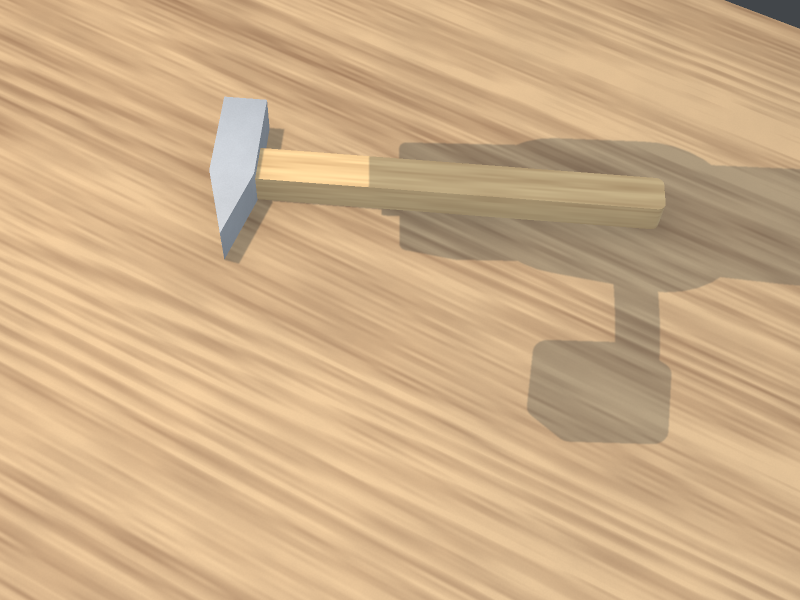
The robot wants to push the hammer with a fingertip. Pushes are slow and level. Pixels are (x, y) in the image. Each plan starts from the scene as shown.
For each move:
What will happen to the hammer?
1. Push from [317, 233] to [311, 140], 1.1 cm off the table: It slides, and turns counterclockwise by about 45° (seen from above).
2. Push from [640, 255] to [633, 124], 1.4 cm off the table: It slides, and turns counterclockwise by about 20° (seen from above).
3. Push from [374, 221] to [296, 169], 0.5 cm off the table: It slides, and turns counterclockwise by about 30° (seen from above).
